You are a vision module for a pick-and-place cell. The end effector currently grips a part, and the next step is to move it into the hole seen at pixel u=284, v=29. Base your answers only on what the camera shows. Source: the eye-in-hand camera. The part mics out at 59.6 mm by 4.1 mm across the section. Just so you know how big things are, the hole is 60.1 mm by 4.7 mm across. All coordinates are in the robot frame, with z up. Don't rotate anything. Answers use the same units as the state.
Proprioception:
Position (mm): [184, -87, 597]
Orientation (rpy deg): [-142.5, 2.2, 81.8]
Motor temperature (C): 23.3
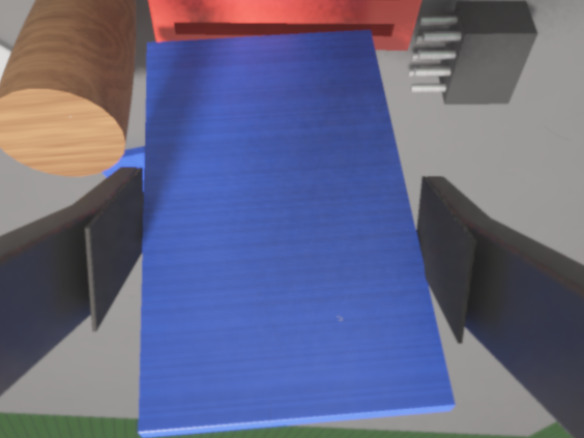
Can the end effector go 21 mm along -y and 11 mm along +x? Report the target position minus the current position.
[11, -21, 0]
